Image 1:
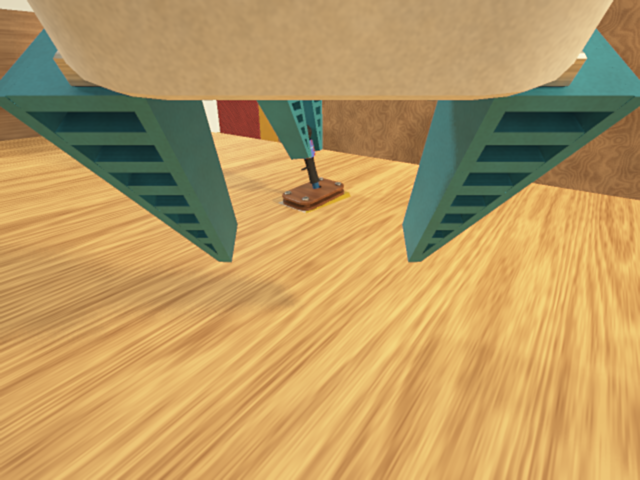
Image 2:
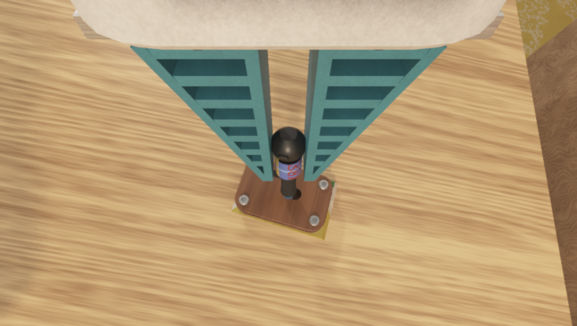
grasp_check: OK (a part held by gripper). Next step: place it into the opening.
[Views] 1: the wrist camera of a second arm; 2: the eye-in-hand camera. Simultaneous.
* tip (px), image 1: [316, 187]
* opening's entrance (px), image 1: [317, 186]
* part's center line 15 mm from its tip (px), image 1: [311, 169]
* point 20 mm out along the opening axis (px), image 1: [316, 162]
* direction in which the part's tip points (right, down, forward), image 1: [0.23, 0.88, 0.42]
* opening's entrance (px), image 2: [295, 193]
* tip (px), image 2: [288, 194]
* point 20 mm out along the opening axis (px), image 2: [297, 182]
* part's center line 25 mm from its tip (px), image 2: [288, 169]
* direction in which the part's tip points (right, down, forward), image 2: [0.00, 0.54, 0.84]
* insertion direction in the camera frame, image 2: [-0.02, 0.38, 0.93]
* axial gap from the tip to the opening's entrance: 0.0006 m
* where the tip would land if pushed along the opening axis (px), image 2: [288, 194]
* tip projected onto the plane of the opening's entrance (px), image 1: [316, 188]

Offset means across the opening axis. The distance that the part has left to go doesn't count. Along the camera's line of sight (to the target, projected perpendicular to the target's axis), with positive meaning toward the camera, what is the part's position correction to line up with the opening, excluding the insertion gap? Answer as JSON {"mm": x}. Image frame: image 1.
{"mm": -3.5}

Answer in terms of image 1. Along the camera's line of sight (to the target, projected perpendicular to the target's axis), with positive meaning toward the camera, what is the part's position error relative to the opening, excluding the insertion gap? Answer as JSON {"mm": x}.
{"mm": 3.5}

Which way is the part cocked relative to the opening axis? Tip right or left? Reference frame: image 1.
right

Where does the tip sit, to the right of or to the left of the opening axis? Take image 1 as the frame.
left

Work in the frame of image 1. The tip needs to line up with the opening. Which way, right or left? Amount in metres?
right, 0.0013 m

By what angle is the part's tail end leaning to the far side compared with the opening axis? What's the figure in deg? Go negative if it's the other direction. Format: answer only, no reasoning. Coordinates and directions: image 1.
+4

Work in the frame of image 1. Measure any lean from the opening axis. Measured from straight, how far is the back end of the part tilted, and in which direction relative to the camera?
4°, away from the camera

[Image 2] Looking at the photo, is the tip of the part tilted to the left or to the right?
To the right.

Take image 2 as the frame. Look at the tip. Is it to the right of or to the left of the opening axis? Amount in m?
left, 0.0036 m
